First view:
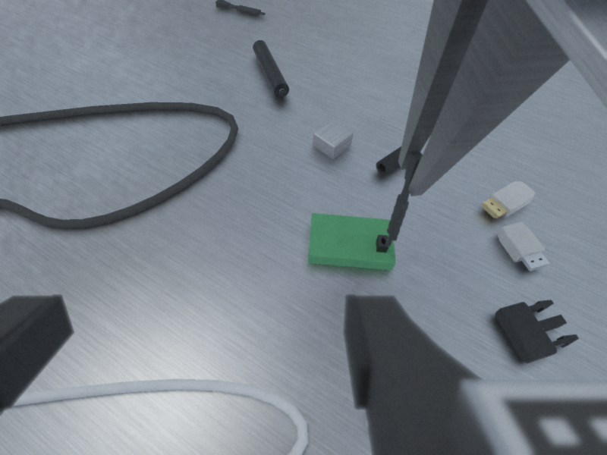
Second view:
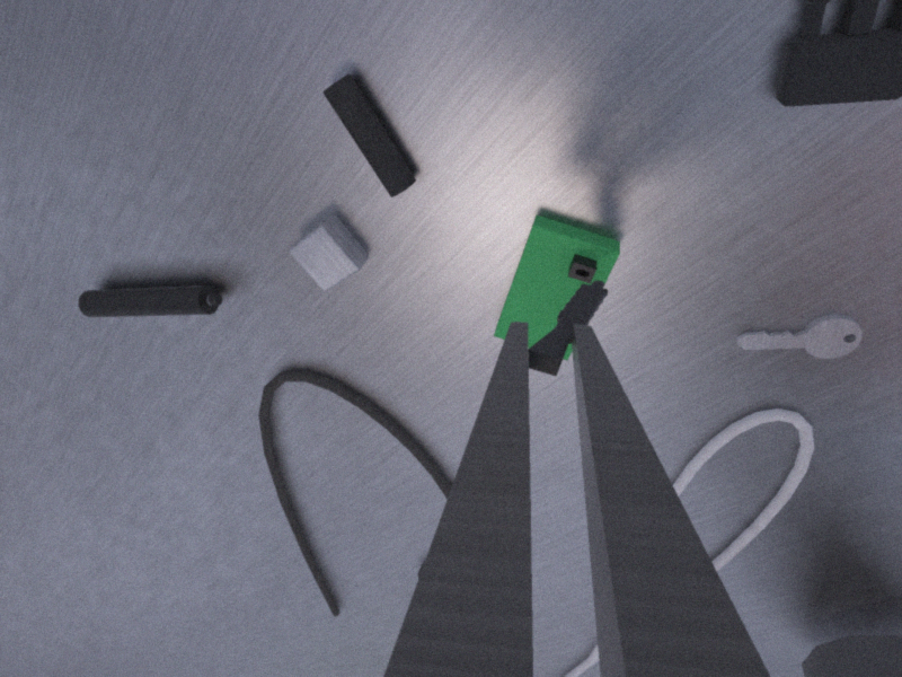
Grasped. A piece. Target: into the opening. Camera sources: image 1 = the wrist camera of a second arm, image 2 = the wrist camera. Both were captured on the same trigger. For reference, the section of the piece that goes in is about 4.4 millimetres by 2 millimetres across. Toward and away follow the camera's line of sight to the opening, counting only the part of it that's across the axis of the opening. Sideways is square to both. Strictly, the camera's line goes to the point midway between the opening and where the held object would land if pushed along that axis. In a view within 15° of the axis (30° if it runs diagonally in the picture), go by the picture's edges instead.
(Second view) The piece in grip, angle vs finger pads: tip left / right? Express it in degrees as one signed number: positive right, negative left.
21.9
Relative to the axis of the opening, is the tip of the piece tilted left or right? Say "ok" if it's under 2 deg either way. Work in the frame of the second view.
right
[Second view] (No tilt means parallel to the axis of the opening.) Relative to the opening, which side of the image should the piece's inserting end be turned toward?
Left
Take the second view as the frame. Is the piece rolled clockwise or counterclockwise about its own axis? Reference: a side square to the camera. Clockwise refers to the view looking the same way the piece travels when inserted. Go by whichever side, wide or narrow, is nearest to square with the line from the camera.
counterclockwise
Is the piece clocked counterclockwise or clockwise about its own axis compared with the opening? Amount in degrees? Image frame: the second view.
14.5 deg counterclockwise
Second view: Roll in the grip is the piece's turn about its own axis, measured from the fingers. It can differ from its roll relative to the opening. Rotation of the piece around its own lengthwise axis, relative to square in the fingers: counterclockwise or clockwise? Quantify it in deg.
1.3 deg clockwise
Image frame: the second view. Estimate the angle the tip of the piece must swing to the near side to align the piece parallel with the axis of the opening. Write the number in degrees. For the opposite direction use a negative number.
7.2
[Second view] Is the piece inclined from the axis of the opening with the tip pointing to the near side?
no
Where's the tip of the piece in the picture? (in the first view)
(388, 244)
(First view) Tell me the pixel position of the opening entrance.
(383, 240)
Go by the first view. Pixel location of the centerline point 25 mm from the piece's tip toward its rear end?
(399, 210)
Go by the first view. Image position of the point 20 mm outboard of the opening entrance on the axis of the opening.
(391, 221)
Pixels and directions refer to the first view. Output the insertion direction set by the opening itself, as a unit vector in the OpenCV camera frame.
[-0.05, 0.57, 0.82]
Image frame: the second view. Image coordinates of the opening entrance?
(582, 273)
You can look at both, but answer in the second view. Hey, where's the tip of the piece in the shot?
(599, 283)
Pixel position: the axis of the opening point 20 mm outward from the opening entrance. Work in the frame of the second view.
(579, 302)
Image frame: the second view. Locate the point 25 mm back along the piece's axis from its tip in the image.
(578, 312)
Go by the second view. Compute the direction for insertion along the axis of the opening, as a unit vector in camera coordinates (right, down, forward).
[0.23, -0.58, 0.78]
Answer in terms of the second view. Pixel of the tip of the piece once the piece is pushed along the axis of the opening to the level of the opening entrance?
(599, 275)
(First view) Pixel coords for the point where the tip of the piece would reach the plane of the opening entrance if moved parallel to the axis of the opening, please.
(386, 249)
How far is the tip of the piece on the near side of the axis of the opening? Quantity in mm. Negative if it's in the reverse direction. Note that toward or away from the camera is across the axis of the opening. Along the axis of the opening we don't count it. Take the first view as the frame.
5.0
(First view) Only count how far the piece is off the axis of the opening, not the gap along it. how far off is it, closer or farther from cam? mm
closer, 5.0 mm
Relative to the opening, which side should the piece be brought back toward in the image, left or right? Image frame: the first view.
Left
